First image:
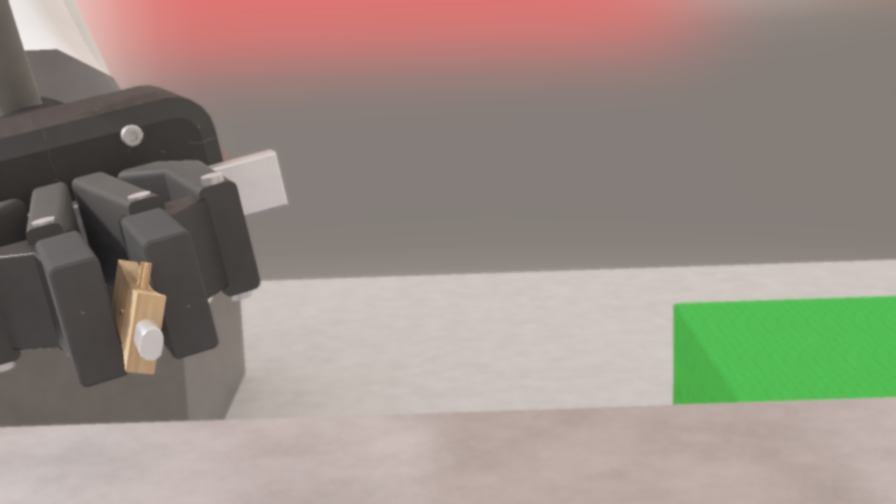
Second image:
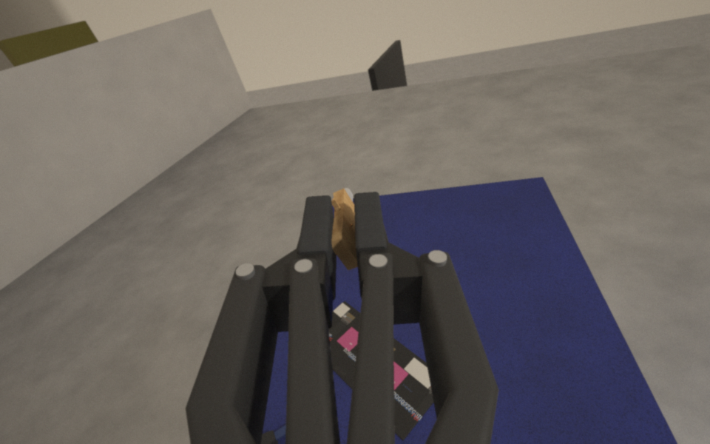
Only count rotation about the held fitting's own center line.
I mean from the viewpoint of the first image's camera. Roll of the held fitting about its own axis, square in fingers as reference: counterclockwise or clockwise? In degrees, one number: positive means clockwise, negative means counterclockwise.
23
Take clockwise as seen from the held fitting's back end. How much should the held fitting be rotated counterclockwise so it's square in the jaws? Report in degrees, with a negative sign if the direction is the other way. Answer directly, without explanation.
-23
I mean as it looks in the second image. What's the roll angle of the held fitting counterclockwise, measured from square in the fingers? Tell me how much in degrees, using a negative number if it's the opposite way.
23
